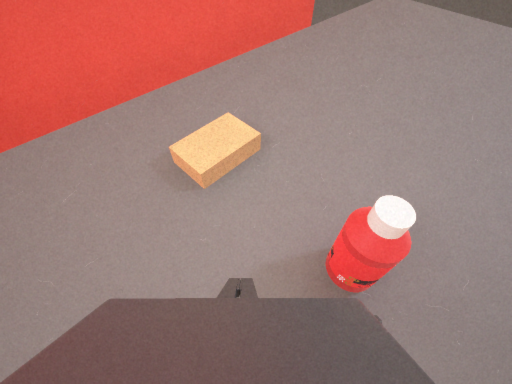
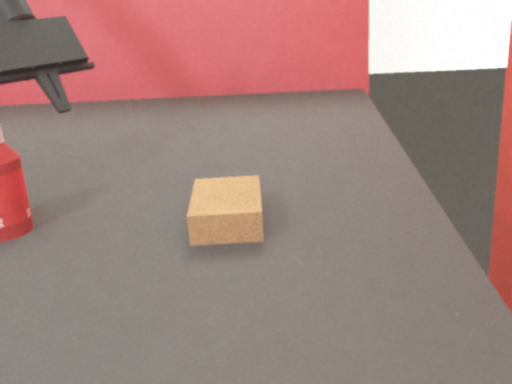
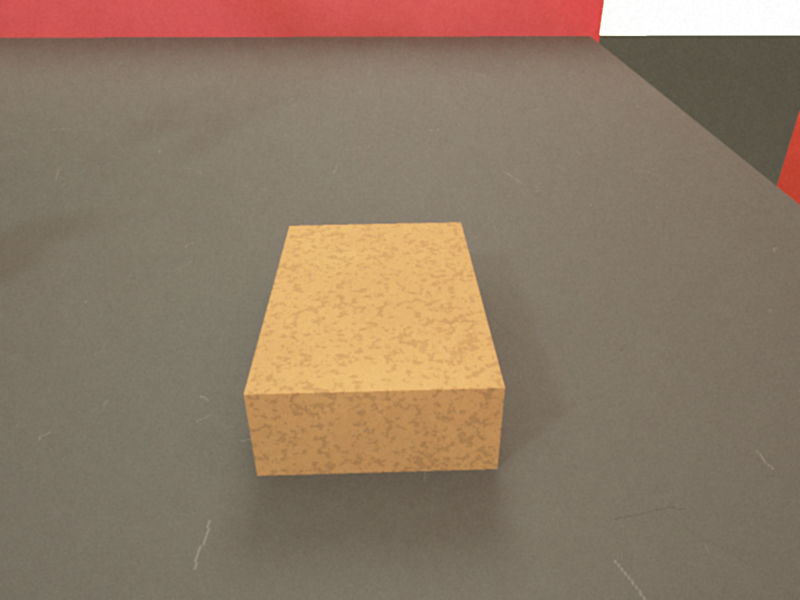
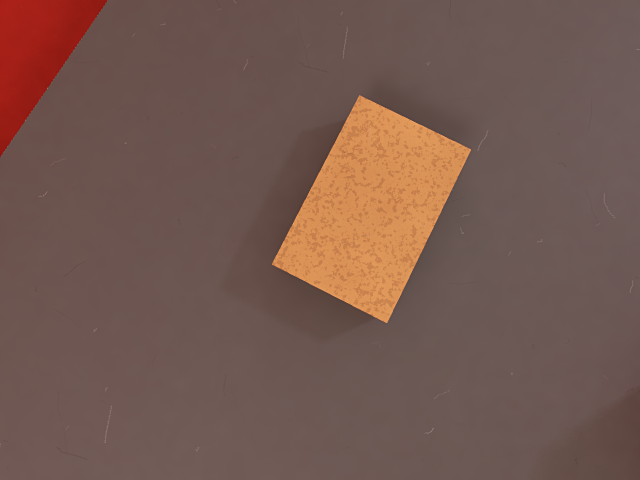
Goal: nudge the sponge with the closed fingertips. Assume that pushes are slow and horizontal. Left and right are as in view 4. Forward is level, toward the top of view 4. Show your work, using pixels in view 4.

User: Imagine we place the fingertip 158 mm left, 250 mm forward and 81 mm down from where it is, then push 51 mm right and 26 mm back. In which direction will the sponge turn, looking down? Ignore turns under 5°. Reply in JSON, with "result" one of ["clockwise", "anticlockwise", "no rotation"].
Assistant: Center of mass: (369, 210)
Path: (284, 108) to (371, 151)
Looking along the push, its line passes 31 mm left of the center of mass.
Pushing on the left turns it clockwise.
Answer: {"result": "clockwise"}
